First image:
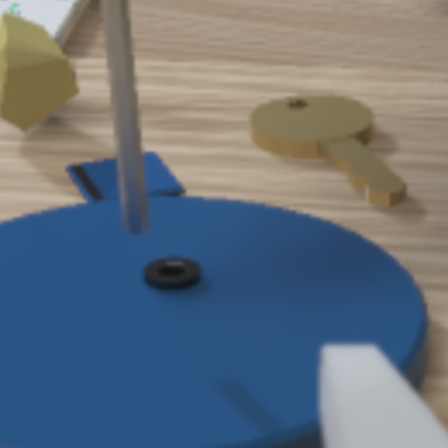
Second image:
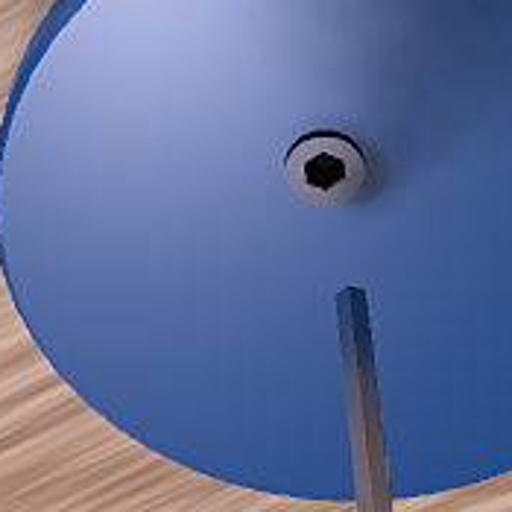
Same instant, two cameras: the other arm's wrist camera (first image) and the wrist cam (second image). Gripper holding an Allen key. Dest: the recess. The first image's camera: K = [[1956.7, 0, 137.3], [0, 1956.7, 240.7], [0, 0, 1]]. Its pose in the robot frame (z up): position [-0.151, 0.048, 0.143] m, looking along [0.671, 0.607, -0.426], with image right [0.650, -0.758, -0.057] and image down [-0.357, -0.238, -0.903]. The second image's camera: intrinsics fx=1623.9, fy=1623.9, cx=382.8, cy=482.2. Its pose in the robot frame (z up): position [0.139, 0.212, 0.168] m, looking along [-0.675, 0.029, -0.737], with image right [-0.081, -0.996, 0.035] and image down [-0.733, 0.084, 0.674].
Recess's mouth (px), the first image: [172, 269]
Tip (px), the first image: [136, 229]
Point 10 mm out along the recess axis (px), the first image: [168, 208]
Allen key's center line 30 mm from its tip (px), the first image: [118, 38]
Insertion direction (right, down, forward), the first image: [0.06, 0.90, 0.43]
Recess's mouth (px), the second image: [325, 171]
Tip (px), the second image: [351, 296]
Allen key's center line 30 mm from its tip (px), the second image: [375, 505]
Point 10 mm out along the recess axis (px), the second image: [325, 223]
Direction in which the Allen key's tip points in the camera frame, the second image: [-0.09, -0.74, 0.67]
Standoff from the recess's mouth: 10.6 mm
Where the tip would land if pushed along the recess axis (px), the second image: [349, 240]
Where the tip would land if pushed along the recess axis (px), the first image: [141, 295]
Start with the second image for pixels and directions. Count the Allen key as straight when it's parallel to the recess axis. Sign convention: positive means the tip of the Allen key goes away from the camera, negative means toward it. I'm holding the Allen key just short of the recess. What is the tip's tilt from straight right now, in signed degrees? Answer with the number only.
-5
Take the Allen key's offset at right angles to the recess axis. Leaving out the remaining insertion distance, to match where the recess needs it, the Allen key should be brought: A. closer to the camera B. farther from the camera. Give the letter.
A
